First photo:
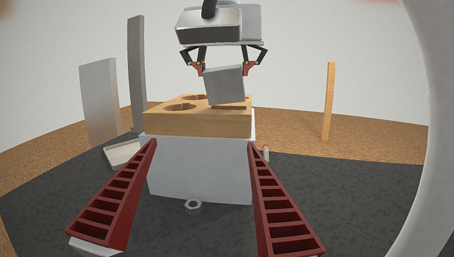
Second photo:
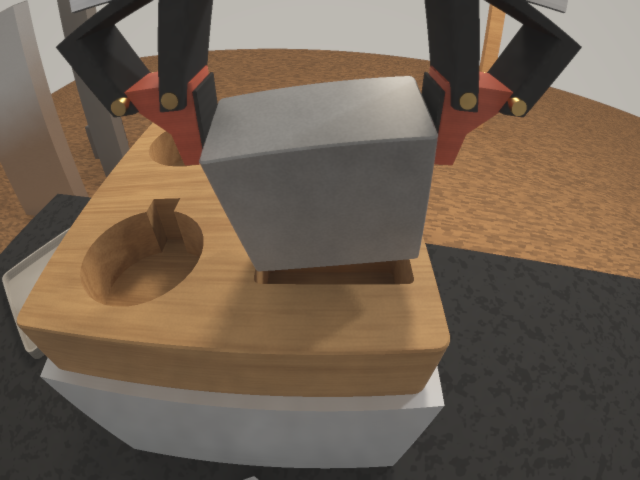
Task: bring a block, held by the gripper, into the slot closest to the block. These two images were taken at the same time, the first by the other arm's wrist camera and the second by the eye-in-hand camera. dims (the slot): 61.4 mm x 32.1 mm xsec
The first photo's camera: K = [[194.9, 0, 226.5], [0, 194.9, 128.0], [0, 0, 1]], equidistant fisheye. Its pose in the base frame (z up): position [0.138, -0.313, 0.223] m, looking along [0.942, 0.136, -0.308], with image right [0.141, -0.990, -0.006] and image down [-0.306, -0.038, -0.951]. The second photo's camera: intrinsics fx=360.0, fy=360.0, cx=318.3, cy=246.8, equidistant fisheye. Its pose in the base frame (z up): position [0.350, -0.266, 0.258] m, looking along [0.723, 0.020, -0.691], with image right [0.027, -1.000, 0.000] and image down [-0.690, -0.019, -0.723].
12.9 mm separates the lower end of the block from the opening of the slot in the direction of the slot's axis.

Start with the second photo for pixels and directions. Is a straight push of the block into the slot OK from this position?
Not yet. Tilt the block's back end 7 degrees to the right and 13 degrees further from the camera, pivoting on its bottom. Shift the block 1.2 mm further from the camera. Then slide it straight in.

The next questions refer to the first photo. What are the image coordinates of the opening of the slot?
(227, 107)

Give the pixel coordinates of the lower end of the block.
(227, 100)

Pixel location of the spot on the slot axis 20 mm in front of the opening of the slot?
(227, 95)

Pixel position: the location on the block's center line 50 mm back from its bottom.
(222, 70)

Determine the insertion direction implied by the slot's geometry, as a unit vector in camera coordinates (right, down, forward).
[0.01, 0.95, 0.31]

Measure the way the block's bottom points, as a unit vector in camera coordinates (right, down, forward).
[0.16, 0.86, 0.49]

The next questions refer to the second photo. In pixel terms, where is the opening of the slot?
(333, 254)

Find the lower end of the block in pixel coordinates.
(334, 231)

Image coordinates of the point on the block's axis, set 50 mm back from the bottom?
(316, 124)

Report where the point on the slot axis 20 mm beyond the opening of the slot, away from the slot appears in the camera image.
(335, 215)

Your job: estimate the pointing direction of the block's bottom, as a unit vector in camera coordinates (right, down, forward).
[0.13, 0.55, 0.83]

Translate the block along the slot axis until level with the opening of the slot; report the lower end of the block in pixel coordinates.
(333, 256)

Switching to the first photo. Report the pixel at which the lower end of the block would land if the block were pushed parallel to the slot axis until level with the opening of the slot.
(227, 107)
